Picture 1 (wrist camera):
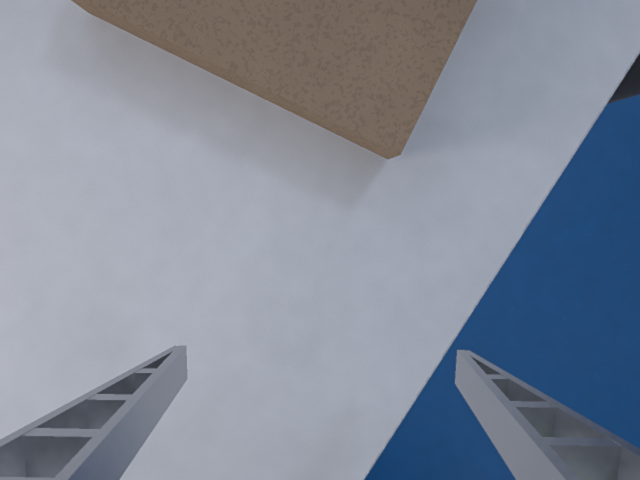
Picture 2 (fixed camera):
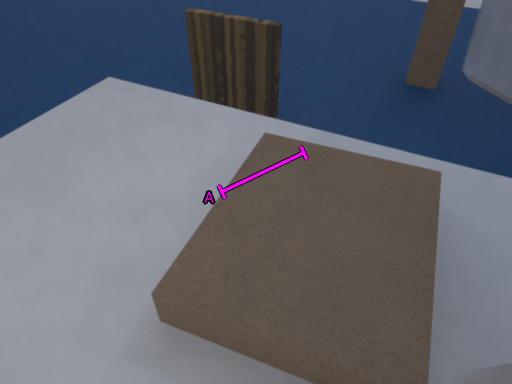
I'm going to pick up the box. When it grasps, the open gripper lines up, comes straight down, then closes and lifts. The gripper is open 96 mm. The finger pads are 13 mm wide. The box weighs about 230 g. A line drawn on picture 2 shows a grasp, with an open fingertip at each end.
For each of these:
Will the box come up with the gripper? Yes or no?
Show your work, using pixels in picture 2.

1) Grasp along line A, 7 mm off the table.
Open fingertips: (221, 191) and (303, 152)
Way in: clear.
The fingers overlap it by 24 mm from their tips.
They meet a corner or a slope.
That's too steep for friction to hold.
Answer: No
